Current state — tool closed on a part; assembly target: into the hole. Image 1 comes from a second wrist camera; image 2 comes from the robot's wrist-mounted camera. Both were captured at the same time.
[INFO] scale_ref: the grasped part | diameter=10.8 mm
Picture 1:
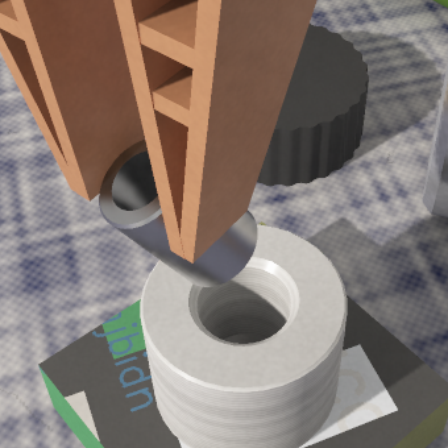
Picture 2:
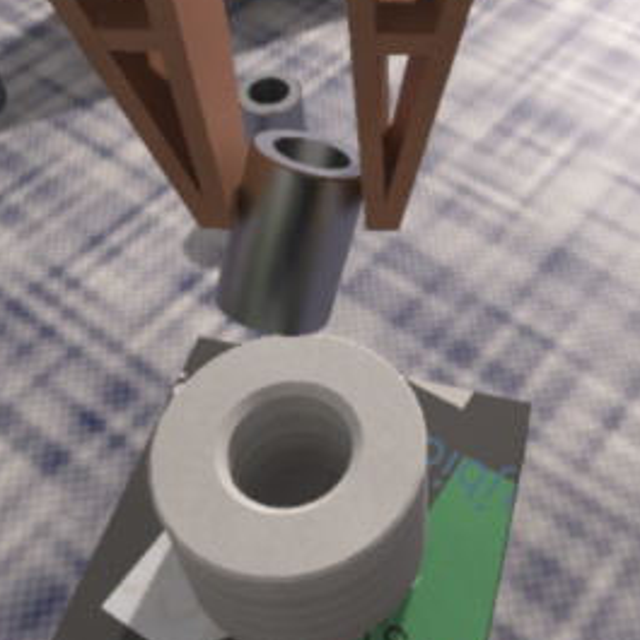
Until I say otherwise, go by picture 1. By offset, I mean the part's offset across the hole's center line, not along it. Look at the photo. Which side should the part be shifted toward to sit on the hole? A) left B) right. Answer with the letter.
B

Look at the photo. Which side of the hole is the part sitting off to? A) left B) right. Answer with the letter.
A

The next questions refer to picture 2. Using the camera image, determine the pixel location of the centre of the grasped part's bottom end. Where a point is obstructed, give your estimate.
(272, 304)

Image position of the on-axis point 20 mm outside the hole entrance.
(264, 330)

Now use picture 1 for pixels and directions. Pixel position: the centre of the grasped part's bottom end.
(217, 244)

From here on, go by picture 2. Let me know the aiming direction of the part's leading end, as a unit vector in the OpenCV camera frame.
[-0.29, 0.89, 0.34]

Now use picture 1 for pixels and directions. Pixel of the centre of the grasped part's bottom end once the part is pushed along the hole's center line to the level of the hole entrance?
(222, 325)

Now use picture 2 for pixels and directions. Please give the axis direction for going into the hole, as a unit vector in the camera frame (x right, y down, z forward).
[-0.02, 0.68, 0.74]

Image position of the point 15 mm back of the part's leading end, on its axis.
(311, 158)

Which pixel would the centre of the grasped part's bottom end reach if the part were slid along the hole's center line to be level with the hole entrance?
(291, 399)

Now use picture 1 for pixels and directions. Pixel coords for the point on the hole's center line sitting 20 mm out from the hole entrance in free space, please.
(241, 197)

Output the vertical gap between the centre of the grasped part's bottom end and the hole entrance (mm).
16.7 mm

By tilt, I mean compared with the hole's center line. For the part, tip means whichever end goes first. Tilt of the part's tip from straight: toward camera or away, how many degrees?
Away, 10°

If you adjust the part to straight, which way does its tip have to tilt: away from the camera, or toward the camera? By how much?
Toward the camera, 10 degrees

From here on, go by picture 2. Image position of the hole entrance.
(288, 444)

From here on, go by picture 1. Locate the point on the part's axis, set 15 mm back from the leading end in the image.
(142, 182)

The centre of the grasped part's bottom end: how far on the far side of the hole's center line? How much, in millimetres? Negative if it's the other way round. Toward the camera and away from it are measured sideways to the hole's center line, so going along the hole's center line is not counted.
-4.2

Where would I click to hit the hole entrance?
(244, 299)

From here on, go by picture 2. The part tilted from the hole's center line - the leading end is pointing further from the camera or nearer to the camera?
nearer

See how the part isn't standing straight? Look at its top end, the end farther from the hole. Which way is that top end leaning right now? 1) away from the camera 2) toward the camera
1
